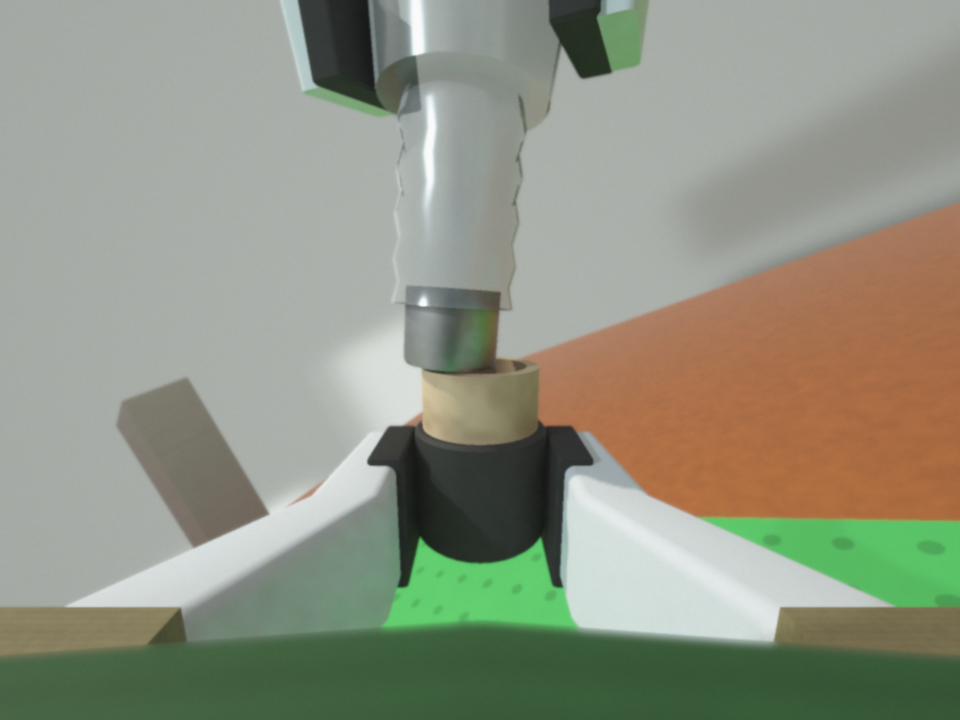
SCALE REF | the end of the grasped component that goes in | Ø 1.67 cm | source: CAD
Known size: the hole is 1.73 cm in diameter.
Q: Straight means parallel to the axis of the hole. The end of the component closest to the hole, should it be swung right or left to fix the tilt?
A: It should be swung right.
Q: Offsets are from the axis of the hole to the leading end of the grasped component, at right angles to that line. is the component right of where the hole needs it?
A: no
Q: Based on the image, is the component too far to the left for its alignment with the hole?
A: Yes
